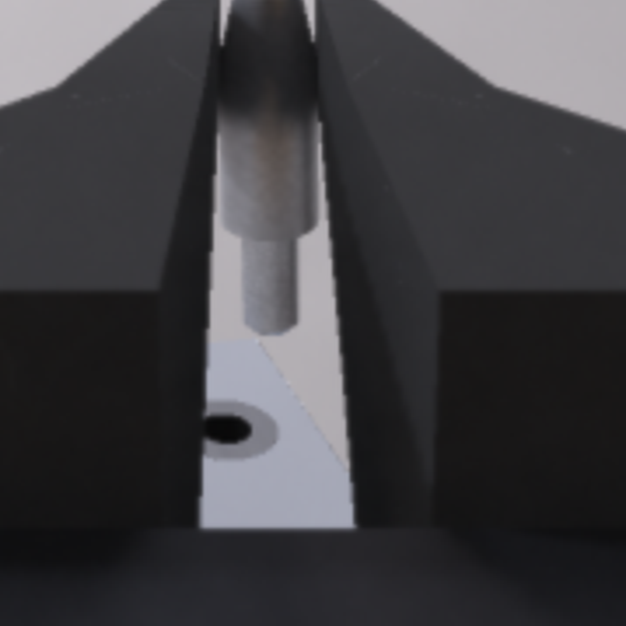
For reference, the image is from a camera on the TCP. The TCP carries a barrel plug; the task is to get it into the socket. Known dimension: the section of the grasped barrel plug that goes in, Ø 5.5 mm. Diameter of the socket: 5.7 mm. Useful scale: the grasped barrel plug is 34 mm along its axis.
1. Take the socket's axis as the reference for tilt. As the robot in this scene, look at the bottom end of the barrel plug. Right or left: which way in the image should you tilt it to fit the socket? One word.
left
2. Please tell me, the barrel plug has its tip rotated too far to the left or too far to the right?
Too far to the right.
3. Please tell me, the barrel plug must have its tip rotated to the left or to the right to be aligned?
To the left.
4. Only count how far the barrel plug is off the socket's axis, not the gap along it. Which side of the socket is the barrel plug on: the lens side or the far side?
the lens side
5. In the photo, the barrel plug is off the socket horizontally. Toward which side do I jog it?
The left side
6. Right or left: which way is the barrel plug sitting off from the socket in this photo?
right
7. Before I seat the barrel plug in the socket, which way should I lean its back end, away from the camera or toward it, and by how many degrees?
Away from the camera, by 2 degrees.
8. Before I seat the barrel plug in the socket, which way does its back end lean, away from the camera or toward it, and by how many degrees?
Toward the camera, by 2 degrees.
